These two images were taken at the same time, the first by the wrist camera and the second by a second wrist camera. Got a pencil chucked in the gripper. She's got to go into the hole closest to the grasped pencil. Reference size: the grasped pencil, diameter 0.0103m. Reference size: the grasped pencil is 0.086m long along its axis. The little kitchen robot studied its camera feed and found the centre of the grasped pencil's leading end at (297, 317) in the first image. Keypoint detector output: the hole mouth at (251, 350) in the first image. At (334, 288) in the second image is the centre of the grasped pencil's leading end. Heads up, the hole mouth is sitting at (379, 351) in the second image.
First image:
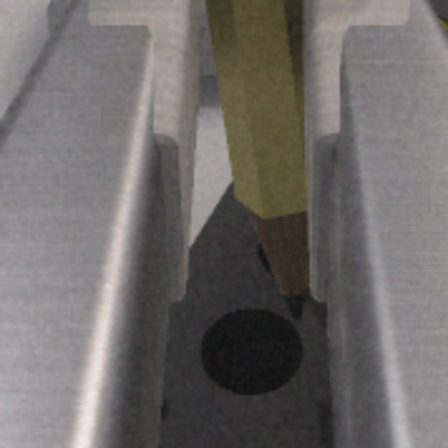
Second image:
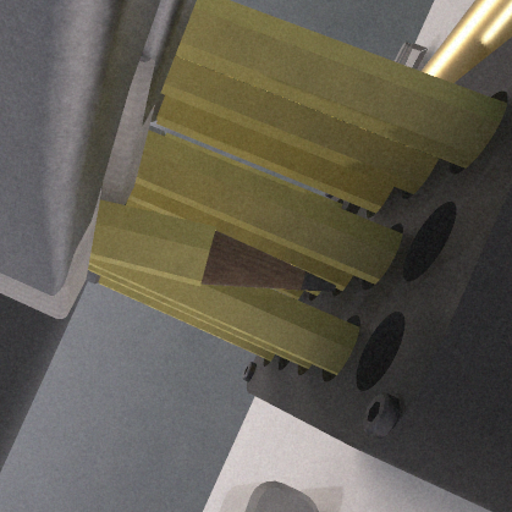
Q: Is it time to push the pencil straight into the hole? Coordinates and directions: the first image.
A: No. Swing the pencil's tail end 6° right and 8° toward the camera, pivoting on its leading end. Move the pencil 5.6 mm left and 2.3 mm away from the camera. Then guide it straight in.
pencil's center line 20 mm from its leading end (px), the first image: (279, 186)
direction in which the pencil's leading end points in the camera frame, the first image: [0.11, 0.89, 0.45]
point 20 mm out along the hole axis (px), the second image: (253, 296)
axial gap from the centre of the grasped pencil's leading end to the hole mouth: 9.5 mm
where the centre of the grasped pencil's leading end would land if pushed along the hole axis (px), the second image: (395, 314)
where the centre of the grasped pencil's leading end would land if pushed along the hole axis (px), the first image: (296, 365)
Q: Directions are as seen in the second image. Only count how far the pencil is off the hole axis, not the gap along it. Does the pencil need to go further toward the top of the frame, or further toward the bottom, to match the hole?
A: Further toward the bottom
